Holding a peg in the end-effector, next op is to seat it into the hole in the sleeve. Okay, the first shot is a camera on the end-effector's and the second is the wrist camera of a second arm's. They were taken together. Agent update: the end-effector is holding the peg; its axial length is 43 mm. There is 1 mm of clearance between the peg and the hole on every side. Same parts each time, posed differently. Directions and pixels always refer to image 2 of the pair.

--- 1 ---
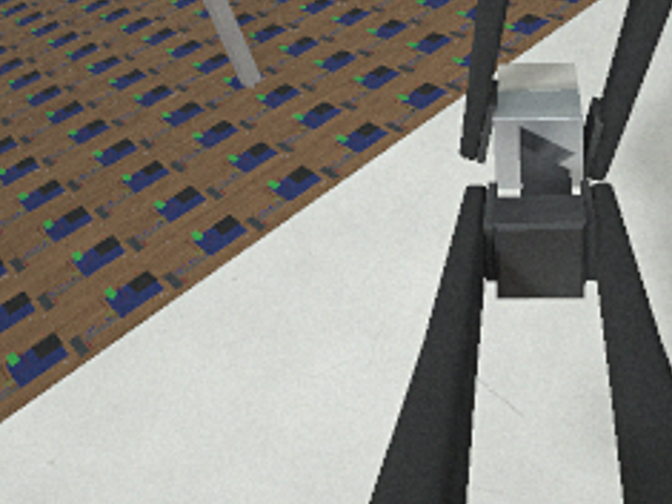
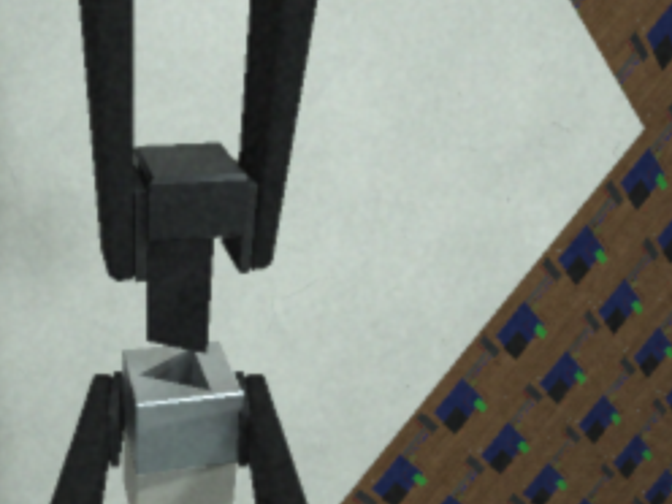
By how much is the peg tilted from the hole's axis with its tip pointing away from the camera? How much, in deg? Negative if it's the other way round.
0

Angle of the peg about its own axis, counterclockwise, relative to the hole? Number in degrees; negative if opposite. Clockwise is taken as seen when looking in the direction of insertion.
0

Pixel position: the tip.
(181, 337)

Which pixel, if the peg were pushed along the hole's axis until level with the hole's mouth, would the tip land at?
(180, 370)

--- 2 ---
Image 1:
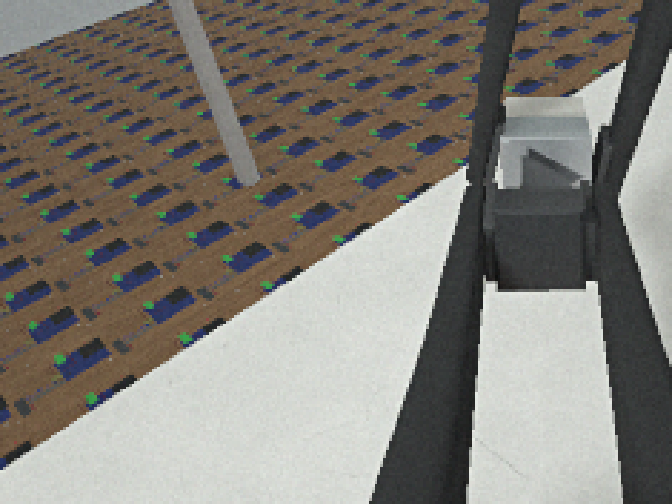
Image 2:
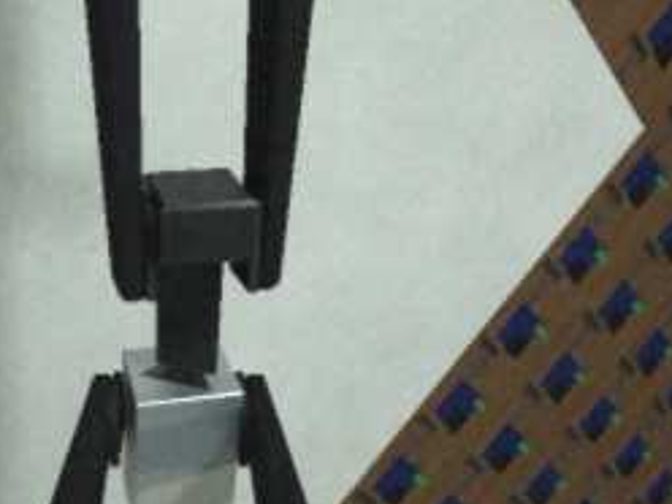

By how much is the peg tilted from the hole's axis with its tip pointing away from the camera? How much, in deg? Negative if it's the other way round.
0

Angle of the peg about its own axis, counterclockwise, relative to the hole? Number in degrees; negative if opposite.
0

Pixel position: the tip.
(190, 359)

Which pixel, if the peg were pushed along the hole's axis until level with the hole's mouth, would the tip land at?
(190, 371)

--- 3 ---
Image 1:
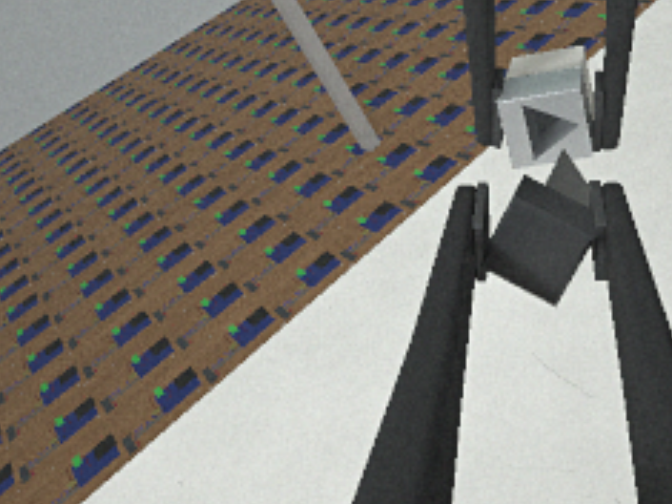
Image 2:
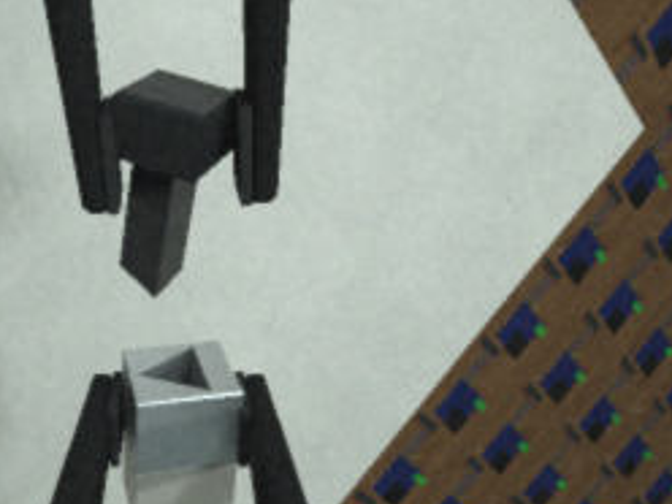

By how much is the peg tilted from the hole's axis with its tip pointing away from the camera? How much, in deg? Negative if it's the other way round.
+3

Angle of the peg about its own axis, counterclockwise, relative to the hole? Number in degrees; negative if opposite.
-36

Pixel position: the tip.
(152, 277)

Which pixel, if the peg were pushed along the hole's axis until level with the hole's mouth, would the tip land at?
(150, 360)

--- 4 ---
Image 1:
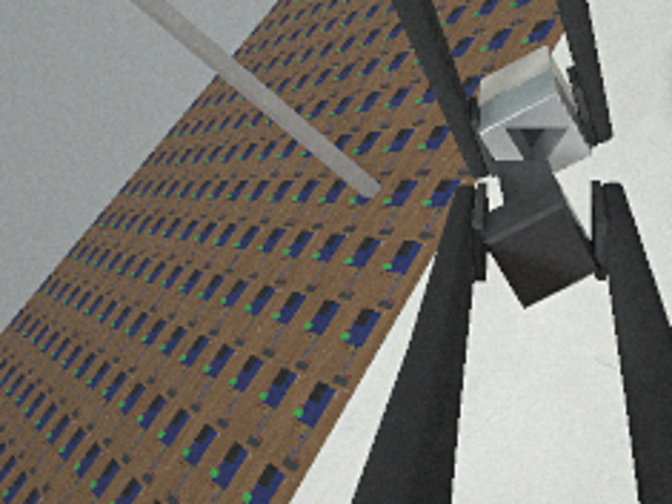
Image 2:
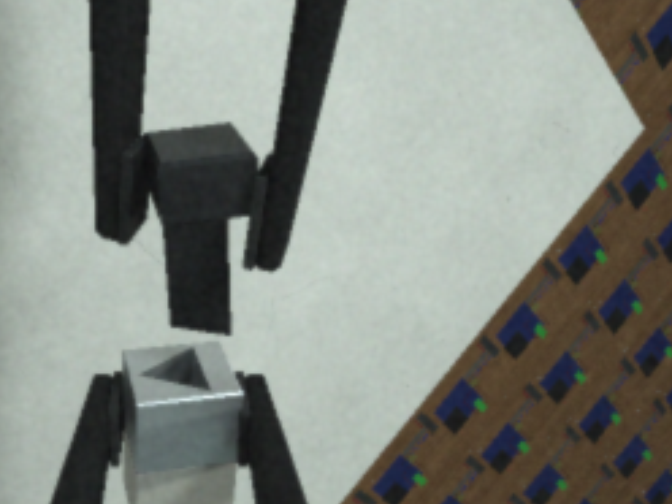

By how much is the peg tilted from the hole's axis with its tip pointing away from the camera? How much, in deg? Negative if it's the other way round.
+1

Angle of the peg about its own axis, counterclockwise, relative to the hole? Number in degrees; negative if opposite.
-2

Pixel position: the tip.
(206, 321)

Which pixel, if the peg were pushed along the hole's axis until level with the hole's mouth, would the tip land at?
(203, 366)

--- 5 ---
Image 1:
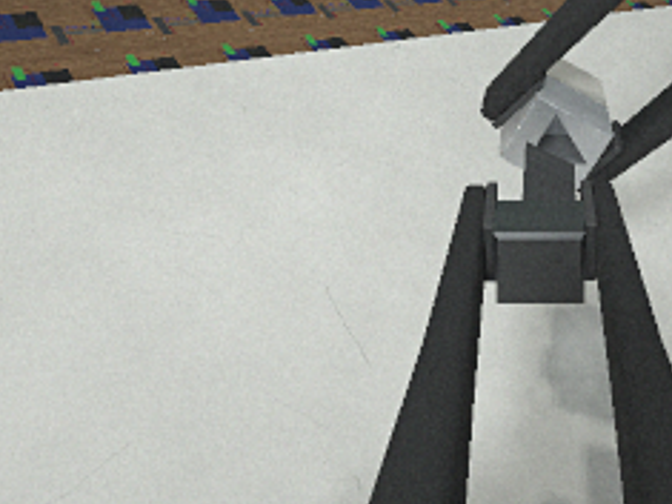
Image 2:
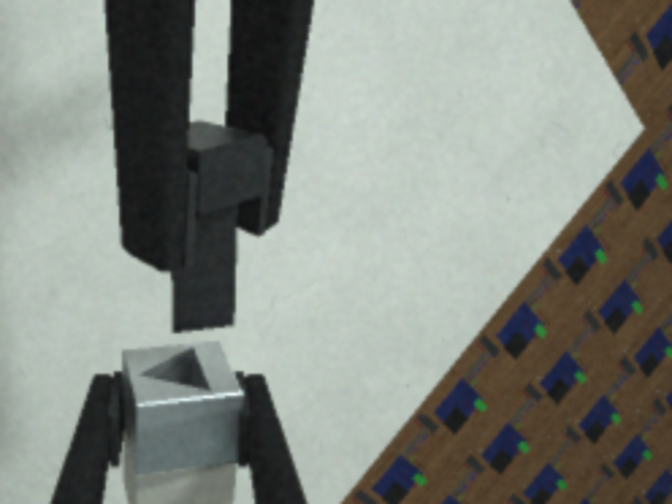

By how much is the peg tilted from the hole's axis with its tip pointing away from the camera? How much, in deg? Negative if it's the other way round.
-5

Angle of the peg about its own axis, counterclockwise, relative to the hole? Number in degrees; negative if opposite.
+31

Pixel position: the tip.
(198, 321)

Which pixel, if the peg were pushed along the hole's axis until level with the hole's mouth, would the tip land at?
(196, 366)

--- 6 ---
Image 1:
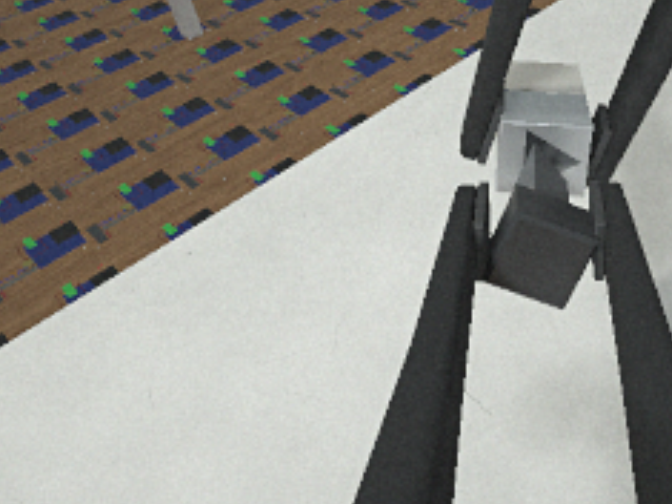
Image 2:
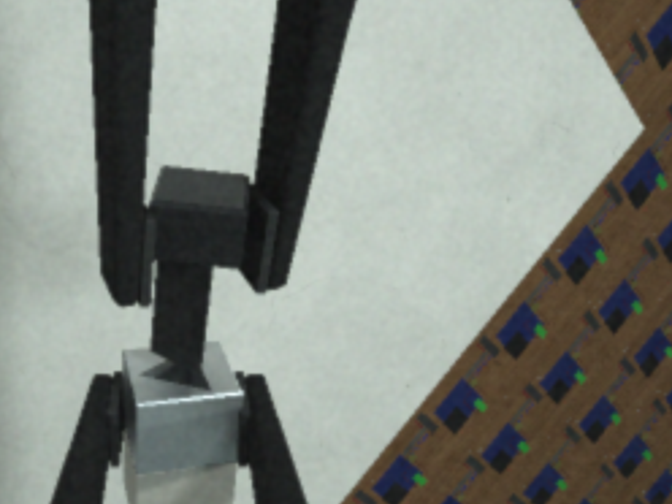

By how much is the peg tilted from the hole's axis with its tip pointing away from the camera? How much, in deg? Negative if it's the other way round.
+1

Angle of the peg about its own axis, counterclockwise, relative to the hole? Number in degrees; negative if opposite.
-18

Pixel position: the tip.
(185, 355)

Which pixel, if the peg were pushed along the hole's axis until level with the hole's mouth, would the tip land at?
(185, 366)
